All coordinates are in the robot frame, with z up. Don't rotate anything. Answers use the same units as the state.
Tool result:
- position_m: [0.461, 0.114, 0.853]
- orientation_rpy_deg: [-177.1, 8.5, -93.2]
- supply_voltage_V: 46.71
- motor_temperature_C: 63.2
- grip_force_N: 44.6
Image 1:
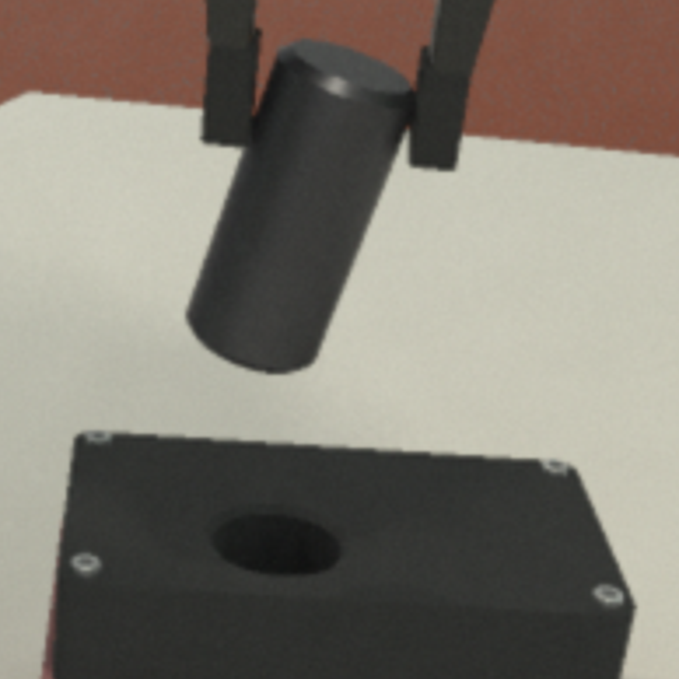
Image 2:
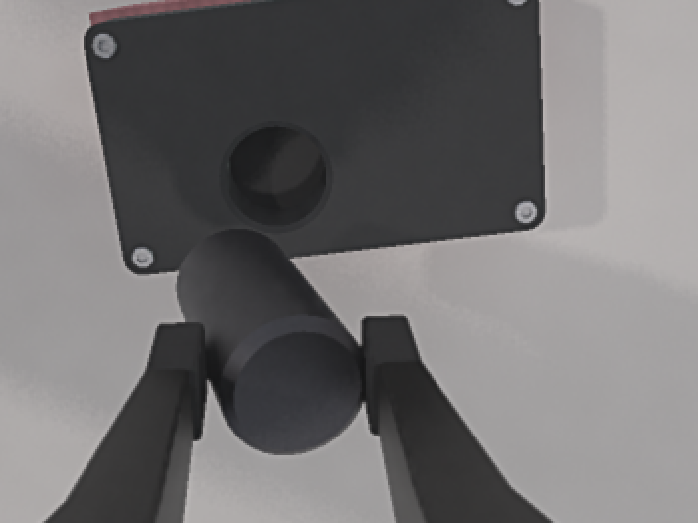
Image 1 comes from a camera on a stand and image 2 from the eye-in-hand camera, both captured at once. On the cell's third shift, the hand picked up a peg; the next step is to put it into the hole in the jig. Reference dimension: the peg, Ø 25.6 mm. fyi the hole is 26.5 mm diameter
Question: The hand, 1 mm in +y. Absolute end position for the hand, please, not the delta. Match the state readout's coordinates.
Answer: [0.461, 0.115, 0.853]

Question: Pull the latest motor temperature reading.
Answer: 63.2 C
